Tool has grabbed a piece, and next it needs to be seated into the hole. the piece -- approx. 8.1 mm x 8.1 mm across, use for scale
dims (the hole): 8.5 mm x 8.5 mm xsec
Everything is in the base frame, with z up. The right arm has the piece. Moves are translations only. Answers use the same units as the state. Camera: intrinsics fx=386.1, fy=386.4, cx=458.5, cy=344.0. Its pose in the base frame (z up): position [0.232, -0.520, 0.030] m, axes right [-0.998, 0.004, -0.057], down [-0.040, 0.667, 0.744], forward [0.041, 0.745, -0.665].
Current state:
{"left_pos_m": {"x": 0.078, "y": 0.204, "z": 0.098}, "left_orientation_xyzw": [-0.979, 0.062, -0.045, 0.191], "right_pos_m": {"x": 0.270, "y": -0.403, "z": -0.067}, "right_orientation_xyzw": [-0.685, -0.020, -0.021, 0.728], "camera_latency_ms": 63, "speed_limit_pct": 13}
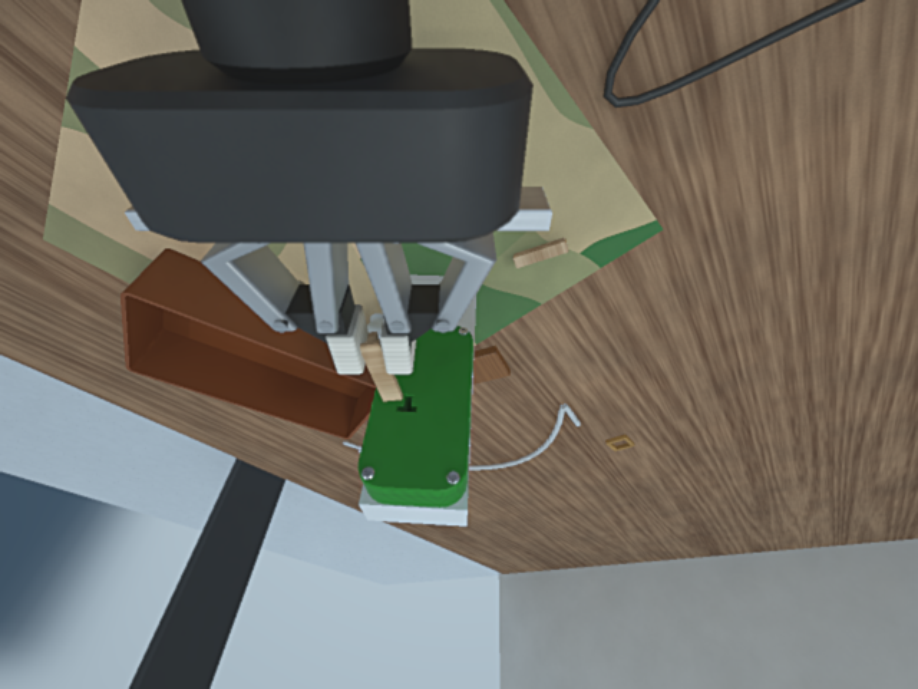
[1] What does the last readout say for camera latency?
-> 63 ms

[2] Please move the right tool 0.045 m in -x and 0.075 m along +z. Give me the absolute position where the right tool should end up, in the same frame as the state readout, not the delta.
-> {"x": 0.225, "y": -0.403, "z": 0.008}

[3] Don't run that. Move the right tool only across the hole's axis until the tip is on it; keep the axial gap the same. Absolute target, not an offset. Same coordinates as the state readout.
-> {"x": 0.265, "y": -0.403, "z": -0.068}
